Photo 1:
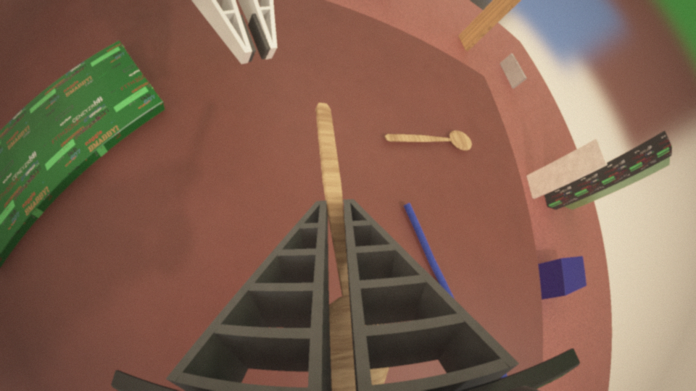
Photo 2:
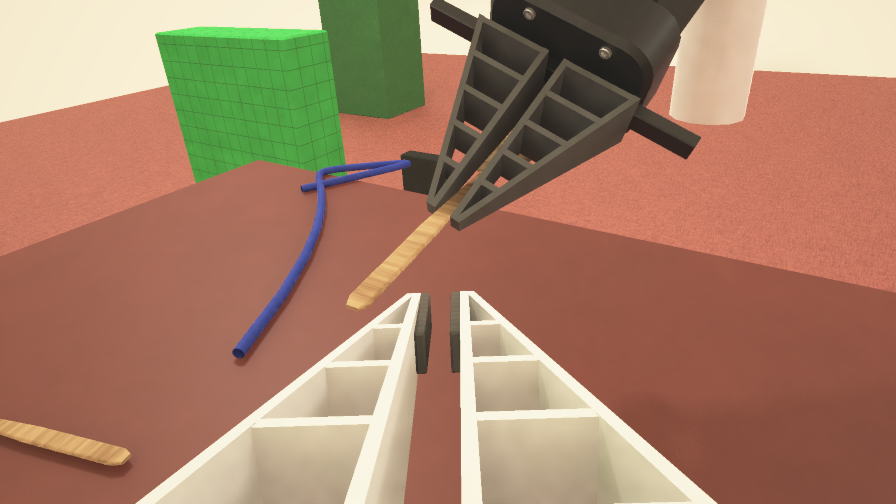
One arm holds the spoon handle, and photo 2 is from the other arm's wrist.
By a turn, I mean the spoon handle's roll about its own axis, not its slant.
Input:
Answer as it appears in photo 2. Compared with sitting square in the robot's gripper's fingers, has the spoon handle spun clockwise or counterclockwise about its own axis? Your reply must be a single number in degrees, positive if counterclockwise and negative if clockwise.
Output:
+18.4
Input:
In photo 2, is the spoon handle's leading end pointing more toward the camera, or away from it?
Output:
toward
